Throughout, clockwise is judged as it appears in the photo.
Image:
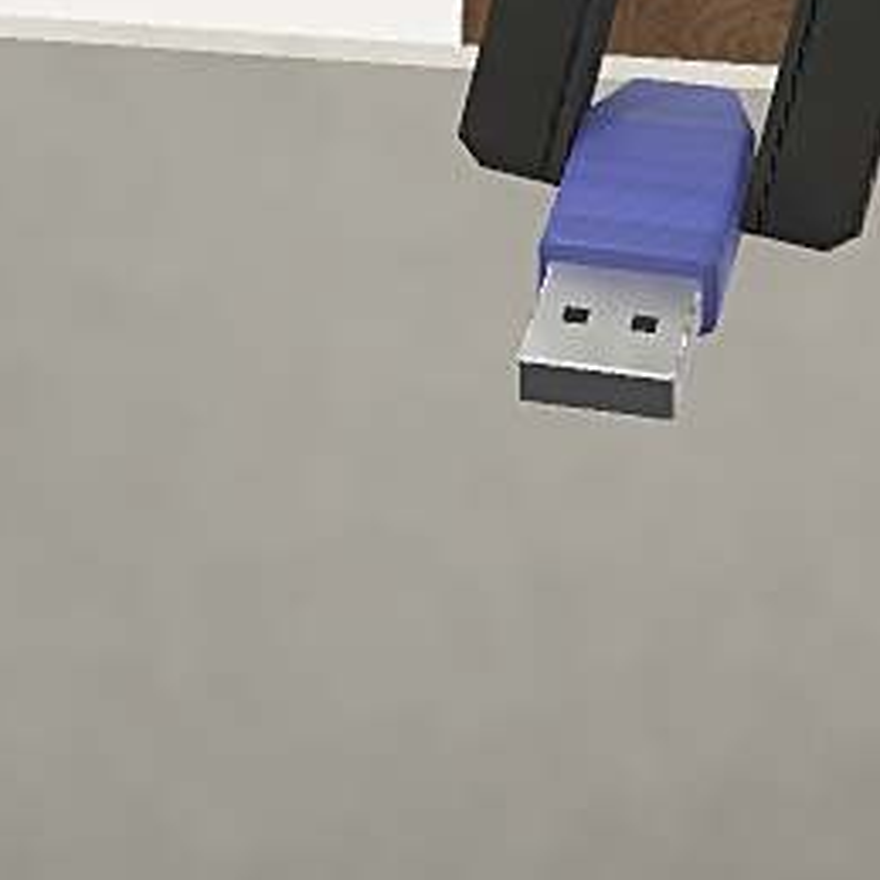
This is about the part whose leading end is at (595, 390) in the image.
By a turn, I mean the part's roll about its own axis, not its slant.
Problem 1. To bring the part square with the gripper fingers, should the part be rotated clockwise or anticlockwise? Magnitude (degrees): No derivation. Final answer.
7 degrees clockwise
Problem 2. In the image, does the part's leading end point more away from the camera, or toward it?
Toward
